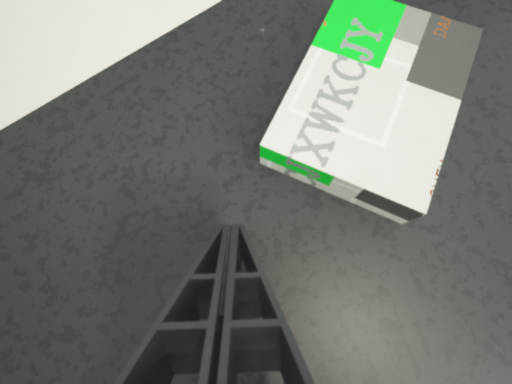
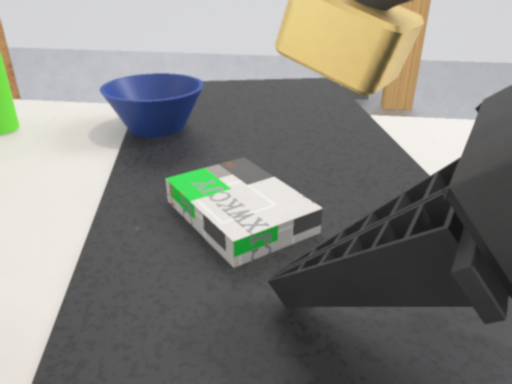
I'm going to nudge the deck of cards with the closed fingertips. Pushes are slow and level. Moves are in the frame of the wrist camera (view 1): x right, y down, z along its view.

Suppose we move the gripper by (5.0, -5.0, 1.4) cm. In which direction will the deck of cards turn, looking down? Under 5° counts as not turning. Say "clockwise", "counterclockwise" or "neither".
neither

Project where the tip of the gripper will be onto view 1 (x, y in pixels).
(360, 109)
